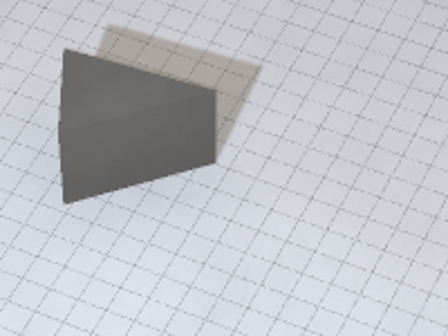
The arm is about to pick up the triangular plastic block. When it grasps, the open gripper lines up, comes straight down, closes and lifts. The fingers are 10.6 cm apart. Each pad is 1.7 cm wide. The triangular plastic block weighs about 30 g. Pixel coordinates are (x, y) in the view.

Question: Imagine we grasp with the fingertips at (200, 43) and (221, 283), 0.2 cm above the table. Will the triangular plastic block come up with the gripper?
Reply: Yes
